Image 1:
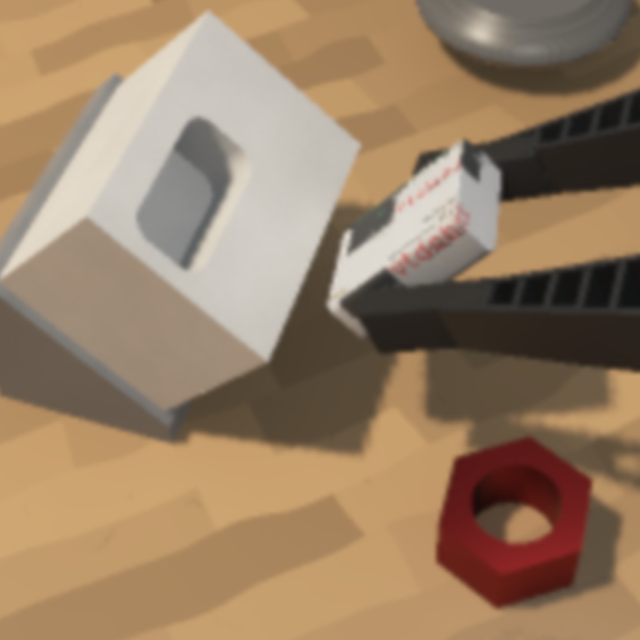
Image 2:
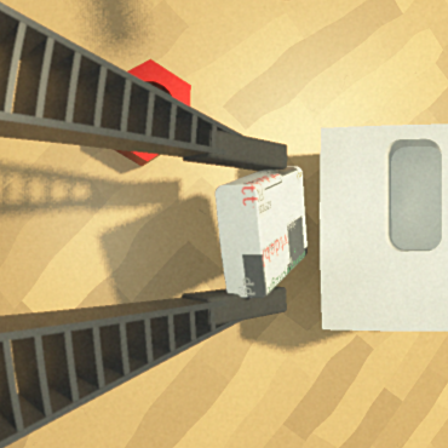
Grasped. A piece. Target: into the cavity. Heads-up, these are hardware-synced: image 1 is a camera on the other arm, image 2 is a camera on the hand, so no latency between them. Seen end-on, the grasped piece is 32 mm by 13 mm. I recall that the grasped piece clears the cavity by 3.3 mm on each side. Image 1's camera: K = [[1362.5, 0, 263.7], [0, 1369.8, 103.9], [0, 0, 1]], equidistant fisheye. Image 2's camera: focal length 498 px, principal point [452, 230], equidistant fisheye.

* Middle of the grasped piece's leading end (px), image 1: [356, 282]
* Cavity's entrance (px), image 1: [196, 192]
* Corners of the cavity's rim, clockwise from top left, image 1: [194, 107], [257, 161], [197, 281], [128, 225]
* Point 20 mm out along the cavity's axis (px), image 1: [248, 156]
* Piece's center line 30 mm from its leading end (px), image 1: [449, 214]
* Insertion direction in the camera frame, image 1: [-0.59, 0.42, 0.68]
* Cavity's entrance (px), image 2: [413, 194]
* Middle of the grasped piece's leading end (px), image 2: [287, 212]
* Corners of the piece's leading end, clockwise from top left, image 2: [266, 166], [302, 165], [308, 257], [274, 256]
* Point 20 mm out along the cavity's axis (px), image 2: [406, 190]
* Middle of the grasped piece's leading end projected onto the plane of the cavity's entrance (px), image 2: [292, 212]
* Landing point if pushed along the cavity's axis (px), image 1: [342, 289]
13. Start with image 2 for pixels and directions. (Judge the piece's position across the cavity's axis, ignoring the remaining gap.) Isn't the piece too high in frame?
No
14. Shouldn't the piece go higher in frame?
Yes
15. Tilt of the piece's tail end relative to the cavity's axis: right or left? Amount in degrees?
0°
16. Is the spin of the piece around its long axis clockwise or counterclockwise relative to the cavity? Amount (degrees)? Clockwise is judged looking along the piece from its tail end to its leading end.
Clockwise, 1°
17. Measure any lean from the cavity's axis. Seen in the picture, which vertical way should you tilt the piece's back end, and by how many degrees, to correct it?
Up, 14°
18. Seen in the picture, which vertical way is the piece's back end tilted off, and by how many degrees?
Down, 14°
